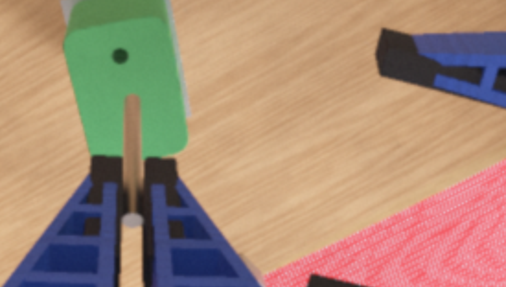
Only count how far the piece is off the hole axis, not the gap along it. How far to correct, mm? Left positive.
4 mm
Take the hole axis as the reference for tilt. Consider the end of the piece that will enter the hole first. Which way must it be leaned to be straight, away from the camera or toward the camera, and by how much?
Away from the camera, 12°
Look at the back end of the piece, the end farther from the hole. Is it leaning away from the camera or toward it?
Away
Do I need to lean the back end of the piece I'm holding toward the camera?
Yes.
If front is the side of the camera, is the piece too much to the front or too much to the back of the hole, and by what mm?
Too much to the back, 5 mm.
